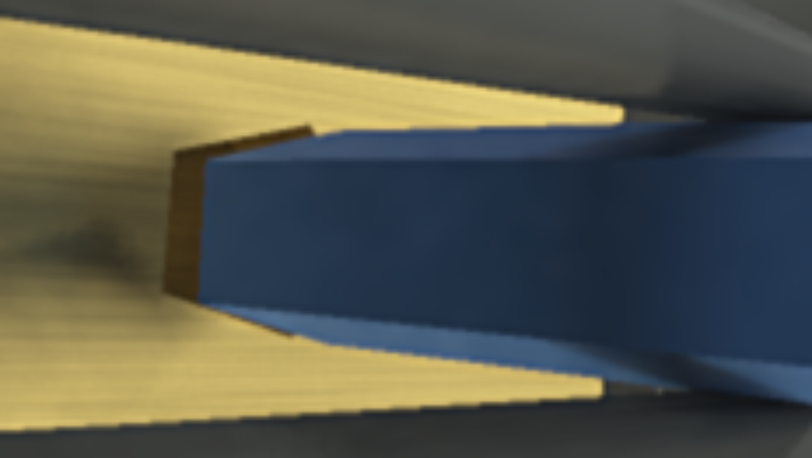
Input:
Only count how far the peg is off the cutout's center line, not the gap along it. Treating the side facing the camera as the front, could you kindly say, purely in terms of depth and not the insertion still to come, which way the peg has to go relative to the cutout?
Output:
Toward the back
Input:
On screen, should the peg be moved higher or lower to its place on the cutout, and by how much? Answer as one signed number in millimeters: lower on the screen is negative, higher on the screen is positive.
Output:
+0.7 mm
